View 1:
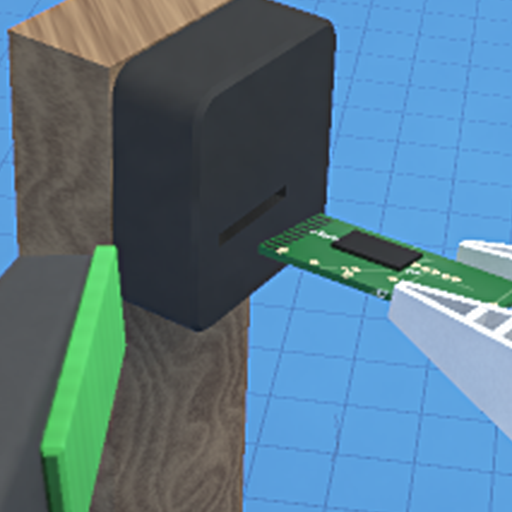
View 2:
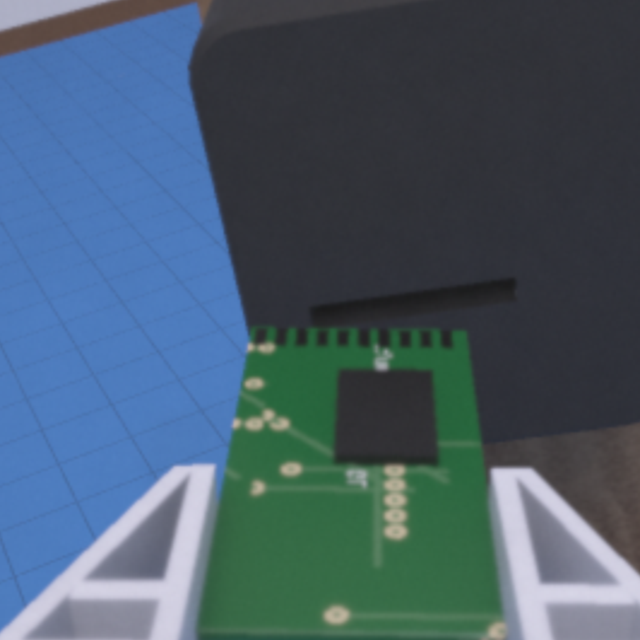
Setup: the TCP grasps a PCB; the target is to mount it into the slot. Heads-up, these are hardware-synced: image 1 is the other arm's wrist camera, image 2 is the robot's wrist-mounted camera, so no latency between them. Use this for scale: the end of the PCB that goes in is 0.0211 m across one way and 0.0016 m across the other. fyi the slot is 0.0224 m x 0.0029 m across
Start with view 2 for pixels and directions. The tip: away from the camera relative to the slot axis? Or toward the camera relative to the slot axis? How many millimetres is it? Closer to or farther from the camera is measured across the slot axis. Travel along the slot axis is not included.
Toward, 2.9 mm
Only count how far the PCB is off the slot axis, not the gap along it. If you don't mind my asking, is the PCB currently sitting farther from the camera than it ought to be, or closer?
closer
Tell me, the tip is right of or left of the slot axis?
Left
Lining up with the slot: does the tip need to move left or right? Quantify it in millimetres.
Right, 5.7 mm
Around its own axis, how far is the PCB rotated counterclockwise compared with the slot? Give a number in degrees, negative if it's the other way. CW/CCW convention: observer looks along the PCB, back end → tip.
-9.8
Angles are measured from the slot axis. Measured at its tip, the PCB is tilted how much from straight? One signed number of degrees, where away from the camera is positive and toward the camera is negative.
+2.1°
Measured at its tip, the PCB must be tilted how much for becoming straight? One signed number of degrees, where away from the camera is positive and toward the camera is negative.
-2.1°
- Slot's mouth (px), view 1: (252, 215)
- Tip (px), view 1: (289, 232)
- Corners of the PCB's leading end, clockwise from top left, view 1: (258, 244), (320, 212), (319, 220), (257, 252)
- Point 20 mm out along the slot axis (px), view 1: (340, 250)
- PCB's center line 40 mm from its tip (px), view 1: (477, 300)
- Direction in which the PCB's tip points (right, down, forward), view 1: [-0.87, -0.29, 0.41]
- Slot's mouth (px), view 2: (412, 303)
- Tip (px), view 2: (358, 335)
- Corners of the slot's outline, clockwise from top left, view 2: (308, 306), (515, 277), (517, 301), (313, 329)
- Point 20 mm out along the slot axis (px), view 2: (419, 403)
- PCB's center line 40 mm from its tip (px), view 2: (351, 592)
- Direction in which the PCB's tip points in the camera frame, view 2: [0.01, -0.48, 0.88]
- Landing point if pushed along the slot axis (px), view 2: (359, 281)
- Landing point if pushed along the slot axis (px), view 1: (237, 211)
